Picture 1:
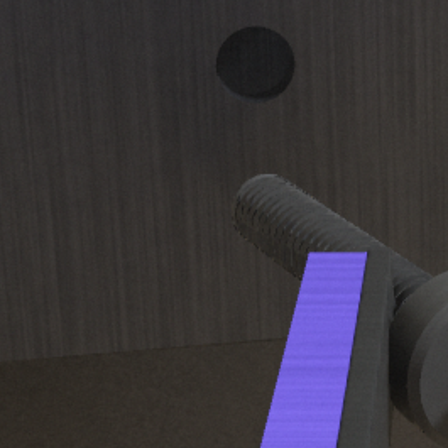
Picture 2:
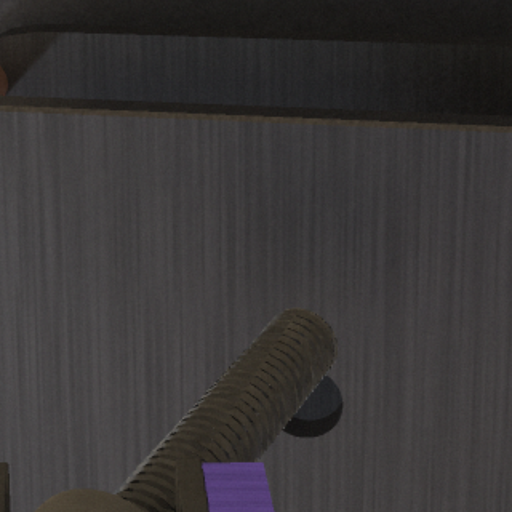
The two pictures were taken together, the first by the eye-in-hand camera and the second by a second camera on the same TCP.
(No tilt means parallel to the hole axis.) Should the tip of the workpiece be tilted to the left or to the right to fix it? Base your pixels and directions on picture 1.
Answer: The tip should be tilted to the right.
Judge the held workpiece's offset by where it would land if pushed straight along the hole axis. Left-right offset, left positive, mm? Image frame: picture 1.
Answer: 3.5 mm
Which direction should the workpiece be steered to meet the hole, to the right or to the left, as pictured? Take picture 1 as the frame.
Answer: It should be steered to the right.
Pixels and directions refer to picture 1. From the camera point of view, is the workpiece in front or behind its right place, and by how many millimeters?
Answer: Behind, 9.2 mm
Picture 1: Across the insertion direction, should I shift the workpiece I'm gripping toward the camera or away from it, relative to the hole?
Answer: I should shift it toward the camera.
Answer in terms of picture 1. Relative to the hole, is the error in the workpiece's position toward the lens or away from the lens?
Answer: Away from the lens
